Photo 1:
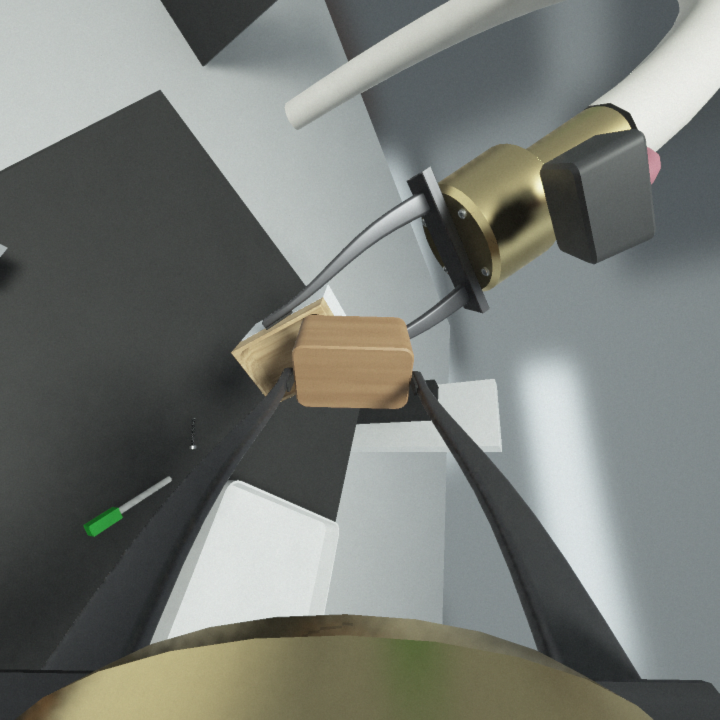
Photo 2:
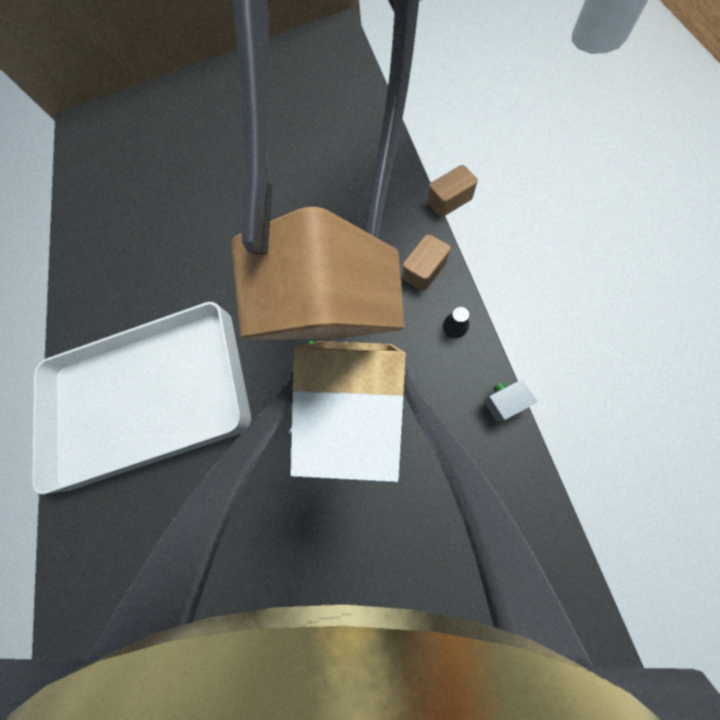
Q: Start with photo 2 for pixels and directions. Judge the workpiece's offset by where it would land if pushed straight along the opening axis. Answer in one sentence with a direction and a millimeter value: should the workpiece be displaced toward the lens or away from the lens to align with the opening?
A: It should be displaced 33.2 mm away from the lens.
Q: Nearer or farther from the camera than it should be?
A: nearer
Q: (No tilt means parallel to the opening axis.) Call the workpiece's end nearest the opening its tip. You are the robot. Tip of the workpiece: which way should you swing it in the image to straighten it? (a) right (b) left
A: b
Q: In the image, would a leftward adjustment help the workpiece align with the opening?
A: No
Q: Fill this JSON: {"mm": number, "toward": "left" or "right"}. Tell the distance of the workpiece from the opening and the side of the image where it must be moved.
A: {"mm": 8.1, "toward": "right"}
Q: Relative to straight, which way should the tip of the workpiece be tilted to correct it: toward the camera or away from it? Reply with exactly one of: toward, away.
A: away
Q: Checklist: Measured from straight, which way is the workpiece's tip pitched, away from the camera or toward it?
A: The tip is pitched 5° toward the camera.
